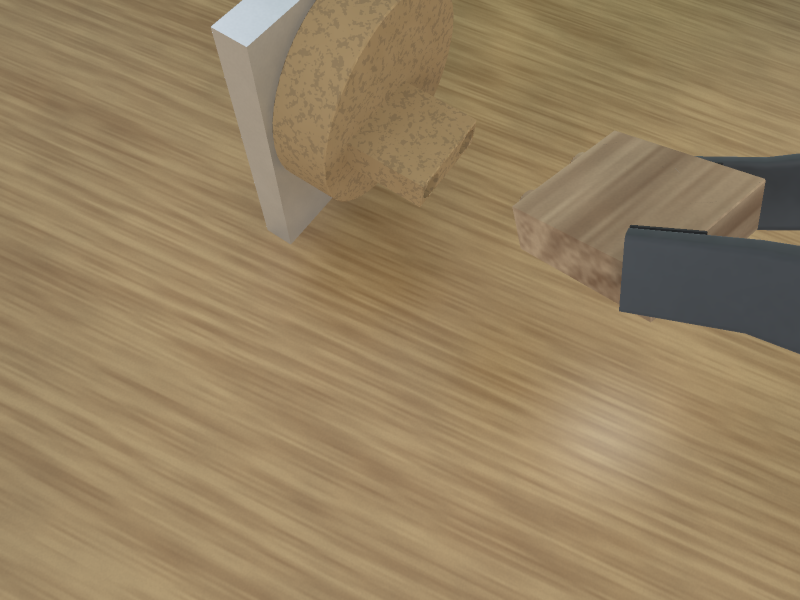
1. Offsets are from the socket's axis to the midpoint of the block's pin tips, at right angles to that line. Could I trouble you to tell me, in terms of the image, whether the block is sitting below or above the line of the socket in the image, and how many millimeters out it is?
Above, 11.0 mm
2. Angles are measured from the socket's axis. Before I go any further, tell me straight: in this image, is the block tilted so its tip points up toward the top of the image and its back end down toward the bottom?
No
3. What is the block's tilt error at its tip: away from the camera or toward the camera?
The tip is off by 32.6° away from the camera.
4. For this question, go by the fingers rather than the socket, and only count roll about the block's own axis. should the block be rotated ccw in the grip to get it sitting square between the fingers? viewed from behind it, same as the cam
no
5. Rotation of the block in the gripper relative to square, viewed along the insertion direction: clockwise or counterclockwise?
Counterclockwise
